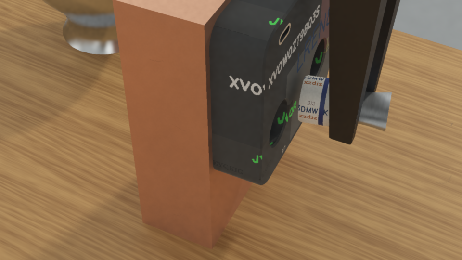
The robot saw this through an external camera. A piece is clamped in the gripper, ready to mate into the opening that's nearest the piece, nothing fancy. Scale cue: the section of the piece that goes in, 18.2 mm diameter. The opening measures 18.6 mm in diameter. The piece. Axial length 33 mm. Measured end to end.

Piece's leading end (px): (302,98)
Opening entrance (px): (279,123)
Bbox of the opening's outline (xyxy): [269, 99, 288, 146]
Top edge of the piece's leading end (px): (306,76)
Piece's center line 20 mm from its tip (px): (354,106)
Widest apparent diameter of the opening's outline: 48 px
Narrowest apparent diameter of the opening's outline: 12 px
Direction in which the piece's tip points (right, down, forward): [-0.97, -0.16, 0.20]
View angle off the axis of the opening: 75 degrees
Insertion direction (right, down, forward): [-0.90, -0.30, 0.31]
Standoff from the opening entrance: 4.4 mm
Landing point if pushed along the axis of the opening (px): (291,95)
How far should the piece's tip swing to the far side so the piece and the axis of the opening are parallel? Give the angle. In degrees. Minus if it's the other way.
+7
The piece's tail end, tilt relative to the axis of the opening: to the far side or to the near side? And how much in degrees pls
Far side, 7 degrees
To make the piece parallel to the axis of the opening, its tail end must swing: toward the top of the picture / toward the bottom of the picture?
Down
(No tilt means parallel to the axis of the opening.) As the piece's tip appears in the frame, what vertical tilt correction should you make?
Tip tilted up
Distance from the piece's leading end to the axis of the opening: 12.6 mm
